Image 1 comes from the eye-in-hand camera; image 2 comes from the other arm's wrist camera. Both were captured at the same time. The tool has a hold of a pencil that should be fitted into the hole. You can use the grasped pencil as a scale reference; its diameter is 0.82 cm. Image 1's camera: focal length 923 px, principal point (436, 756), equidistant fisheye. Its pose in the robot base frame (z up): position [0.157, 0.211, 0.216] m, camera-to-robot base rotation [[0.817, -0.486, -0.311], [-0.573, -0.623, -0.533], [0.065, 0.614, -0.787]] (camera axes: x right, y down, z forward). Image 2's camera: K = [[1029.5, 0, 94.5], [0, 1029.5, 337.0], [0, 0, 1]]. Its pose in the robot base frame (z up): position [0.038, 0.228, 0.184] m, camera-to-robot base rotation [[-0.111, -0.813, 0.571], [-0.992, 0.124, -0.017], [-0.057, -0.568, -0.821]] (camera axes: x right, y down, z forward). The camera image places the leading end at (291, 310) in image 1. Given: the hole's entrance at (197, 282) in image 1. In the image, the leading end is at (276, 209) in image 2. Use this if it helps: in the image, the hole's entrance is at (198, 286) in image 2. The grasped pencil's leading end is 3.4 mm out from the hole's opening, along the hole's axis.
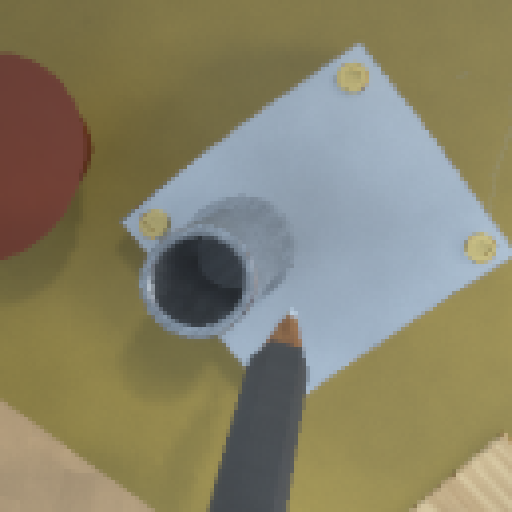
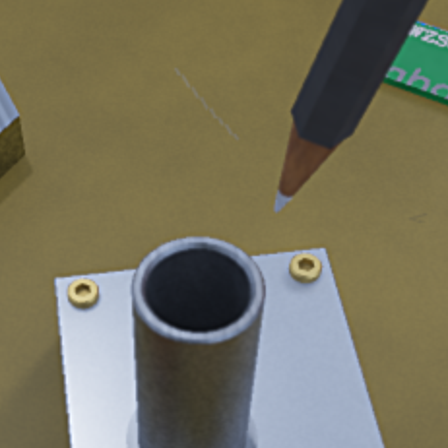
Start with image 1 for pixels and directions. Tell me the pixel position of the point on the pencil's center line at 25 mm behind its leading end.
(274, 385)

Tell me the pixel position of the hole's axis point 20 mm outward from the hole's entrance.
(171, 304)

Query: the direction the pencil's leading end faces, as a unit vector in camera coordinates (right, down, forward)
[-0.04, -0.78, 0.63]

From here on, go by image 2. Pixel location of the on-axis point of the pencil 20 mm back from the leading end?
(323, 118)

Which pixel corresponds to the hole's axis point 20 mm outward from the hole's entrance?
(202, 186)

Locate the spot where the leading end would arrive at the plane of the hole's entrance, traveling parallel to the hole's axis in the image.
(274, 225)

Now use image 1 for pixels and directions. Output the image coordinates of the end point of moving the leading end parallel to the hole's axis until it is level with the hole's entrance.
(293, 306)

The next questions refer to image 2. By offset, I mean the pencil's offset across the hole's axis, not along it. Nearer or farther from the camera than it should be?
farther

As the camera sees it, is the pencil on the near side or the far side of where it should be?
the far side

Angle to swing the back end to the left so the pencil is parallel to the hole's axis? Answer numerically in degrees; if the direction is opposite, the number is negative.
12

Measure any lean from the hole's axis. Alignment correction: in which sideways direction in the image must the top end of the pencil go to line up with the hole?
Left

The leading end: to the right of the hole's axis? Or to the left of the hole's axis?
right

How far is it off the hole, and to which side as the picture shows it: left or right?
9.9 mm to the right

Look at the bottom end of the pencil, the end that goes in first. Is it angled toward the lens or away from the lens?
away

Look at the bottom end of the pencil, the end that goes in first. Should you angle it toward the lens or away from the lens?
toward
